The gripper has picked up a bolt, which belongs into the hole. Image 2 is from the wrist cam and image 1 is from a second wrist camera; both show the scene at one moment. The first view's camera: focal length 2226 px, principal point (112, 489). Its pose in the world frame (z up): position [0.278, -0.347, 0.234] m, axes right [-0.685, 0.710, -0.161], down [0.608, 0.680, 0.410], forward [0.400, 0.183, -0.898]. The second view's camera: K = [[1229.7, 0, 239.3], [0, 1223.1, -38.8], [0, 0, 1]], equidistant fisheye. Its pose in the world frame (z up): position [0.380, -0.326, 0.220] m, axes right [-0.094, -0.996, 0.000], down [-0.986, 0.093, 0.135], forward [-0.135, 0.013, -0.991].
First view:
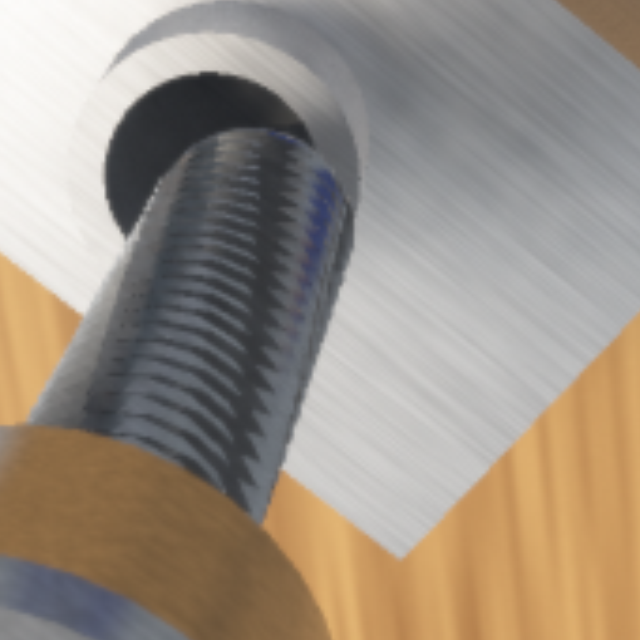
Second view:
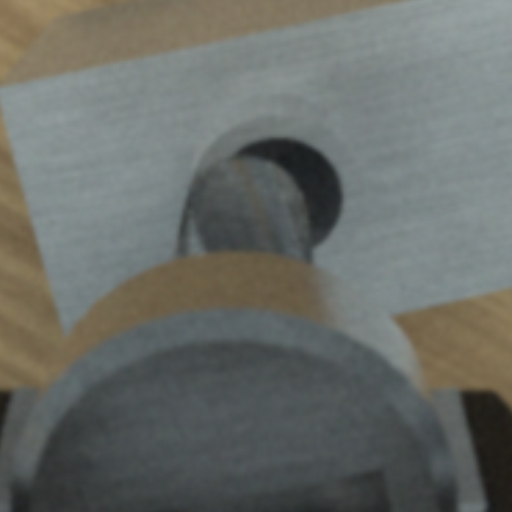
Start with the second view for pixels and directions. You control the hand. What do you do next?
Tilt the bolt's rear end 4° farther from the camera, pivoting on its tip. Move the bolt 4 mm right and 1 mm closer to the camera. Then guide it straight in.
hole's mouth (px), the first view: (211, 180)
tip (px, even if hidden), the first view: (254, 220)
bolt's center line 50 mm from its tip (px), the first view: (121, 526)
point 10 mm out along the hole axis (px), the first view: (195, 218)
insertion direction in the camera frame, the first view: [0.16, -0.41, 0.90]
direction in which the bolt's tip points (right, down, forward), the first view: [0.21, -0.46, 0.86]
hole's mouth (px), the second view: (277, 199)
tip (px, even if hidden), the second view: (244, 211)
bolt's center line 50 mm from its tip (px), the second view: (239, 352)
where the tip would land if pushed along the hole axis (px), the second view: (244, 207)
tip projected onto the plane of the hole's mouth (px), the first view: (256, 214)
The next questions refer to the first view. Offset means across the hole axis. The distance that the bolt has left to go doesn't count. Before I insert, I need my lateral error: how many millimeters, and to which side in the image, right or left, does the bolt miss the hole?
4 mm, right
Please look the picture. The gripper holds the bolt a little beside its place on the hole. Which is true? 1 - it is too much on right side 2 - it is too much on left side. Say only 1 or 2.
1
